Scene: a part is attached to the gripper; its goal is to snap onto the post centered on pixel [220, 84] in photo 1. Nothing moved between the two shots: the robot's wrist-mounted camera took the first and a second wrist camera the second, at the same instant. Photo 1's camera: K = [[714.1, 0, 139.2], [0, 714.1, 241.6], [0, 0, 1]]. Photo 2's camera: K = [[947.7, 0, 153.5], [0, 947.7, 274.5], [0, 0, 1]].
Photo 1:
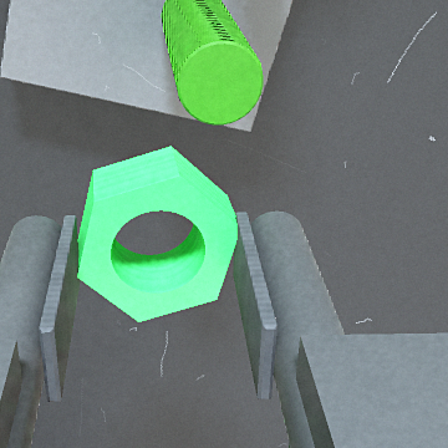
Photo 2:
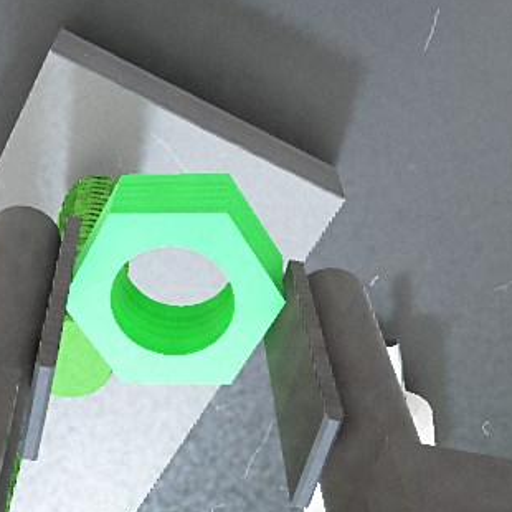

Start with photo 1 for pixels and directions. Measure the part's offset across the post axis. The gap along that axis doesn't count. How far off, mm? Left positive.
17.2 mm

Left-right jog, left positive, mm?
-17.2 mm

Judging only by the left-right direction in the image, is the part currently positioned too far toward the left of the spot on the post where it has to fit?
Yes

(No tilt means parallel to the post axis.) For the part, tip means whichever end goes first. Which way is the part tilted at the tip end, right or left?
Left

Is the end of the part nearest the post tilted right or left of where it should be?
left

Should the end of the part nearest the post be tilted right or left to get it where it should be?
right

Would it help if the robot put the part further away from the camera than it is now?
No

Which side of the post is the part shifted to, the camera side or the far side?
The far side, 21.2 mm.
